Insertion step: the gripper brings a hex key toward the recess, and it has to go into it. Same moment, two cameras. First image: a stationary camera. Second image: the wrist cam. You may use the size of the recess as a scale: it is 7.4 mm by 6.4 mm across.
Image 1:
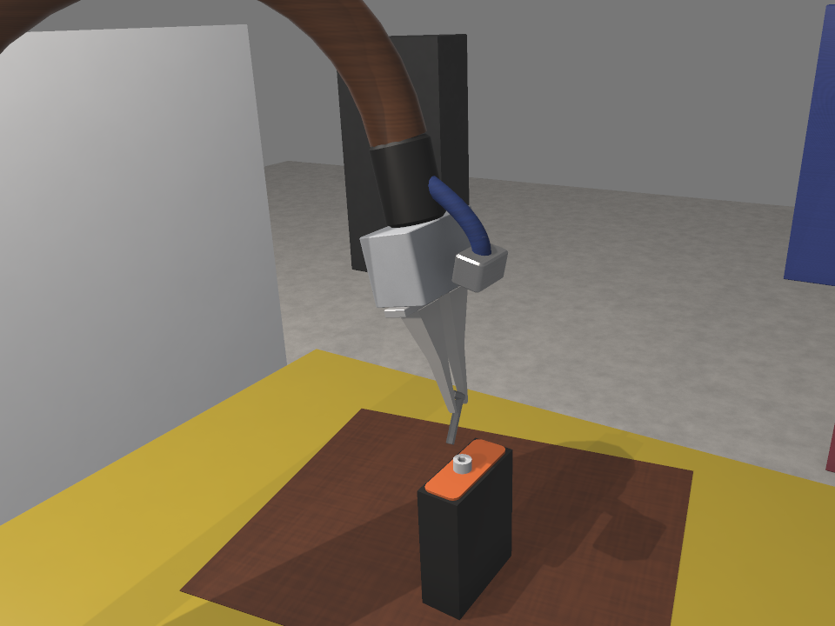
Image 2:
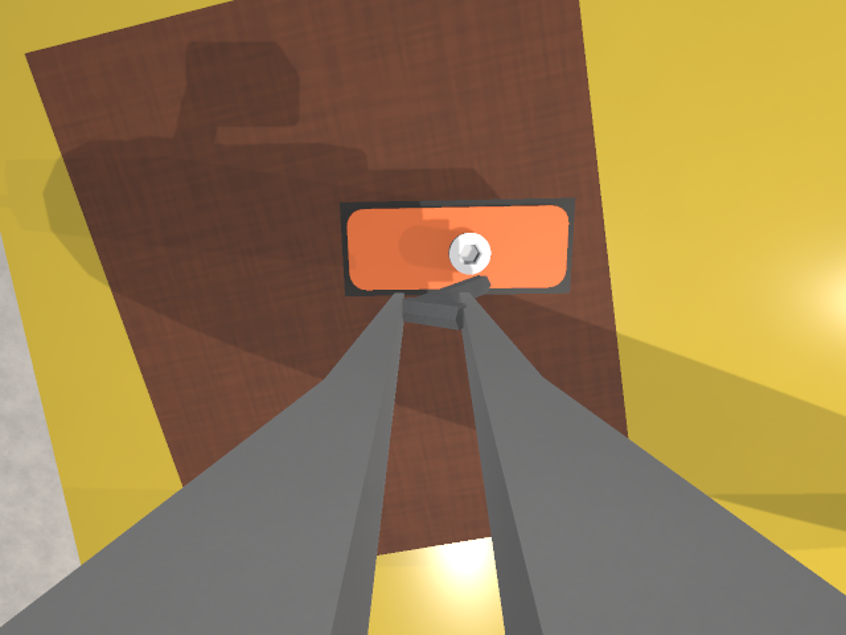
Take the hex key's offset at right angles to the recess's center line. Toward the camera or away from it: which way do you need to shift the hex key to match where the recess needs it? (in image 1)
Toward

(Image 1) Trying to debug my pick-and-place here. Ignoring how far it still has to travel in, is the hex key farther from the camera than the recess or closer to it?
Farther

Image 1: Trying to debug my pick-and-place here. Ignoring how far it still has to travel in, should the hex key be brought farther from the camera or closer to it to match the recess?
Closer

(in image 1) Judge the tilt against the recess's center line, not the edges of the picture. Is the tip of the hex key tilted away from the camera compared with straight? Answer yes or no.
no

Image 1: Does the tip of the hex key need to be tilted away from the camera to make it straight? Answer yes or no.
yes

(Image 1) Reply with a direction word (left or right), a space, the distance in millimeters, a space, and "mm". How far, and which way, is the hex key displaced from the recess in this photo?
left 9.6 mm

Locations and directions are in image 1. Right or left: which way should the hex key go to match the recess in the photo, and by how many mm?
Right, 9.6 mm

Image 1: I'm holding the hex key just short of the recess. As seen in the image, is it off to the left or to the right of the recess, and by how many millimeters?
To the left, 9.6 mm

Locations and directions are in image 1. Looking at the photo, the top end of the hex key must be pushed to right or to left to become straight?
left
